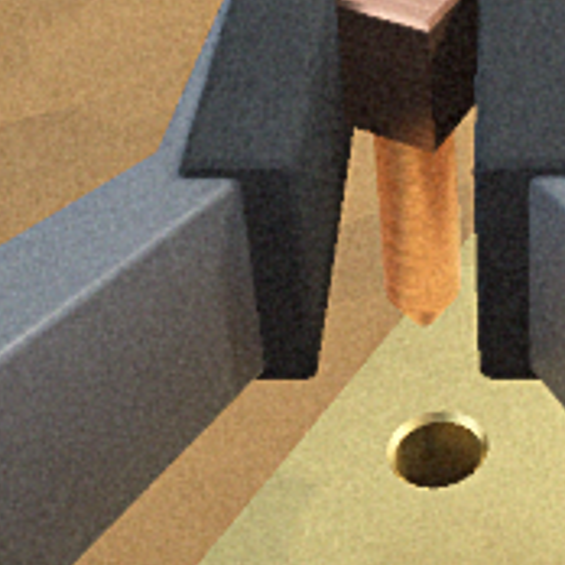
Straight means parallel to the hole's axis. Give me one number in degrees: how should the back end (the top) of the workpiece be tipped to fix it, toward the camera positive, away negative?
-7°
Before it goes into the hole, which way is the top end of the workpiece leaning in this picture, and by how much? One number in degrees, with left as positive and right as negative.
-3°
